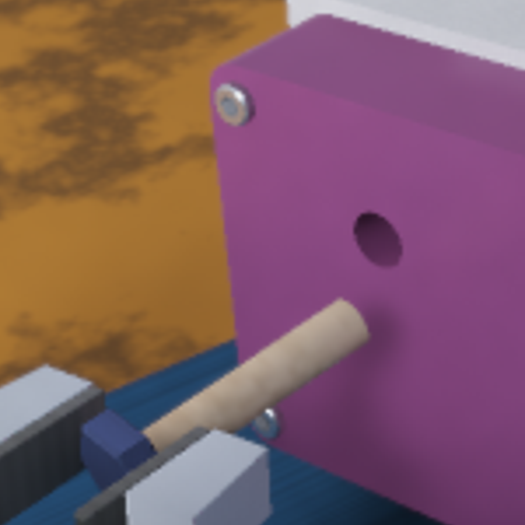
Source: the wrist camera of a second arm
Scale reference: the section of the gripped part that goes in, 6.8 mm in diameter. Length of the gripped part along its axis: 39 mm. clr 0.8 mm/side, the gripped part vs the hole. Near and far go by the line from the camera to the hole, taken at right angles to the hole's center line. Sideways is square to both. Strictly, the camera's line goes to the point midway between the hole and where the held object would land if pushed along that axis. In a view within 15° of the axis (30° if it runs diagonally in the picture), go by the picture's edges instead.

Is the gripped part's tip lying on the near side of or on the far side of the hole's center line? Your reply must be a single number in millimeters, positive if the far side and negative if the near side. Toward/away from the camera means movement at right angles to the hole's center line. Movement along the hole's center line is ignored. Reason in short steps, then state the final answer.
Leading end at (352, 321), hole at (377, 240)
Gap along the axis ≈ 8.8 mm
Pushed straight in, it lands at (393, 292)
Its miss has a component of 16.5 px to the far side
Scale that way ≈ 4.85 px/mm
Offset = 16.5 / 4.85 = 3.4 mm
=> 3.4
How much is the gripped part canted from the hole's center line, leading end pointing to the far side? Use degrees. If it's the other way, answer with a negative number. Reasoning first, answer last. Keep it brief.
If it were straight, the gripped part would be seen about 51° from end-on
It's seen about 66° from end-on
Its back end leans 66 - 51 = 15° to the far side, so its leading end points to the near side
=> -15
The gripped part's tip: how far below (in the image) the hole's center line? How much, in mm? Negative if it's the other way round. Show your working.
Leading end at (352, 321), hole at (377, 240)
Gap along the axis ≈ 8.8 mm
Pushed straight in, it lands at (393, 292)
Its miss has a component of 52.3 px toward the bottom of the picture
Scale that way ≈ 7.44 px/mm
Offset = 52.3 / 7.44 = 7.0 mm
=> 7.0
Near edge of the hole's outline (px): (394, 228)
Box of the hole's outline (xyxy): [354, 212, 402, 268]
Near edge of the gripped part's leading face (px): (360, 316)
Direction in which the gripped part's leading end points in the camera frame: [0.75, -0.51, 0.43]
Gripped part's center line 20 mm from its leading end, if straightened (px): (250, 392)
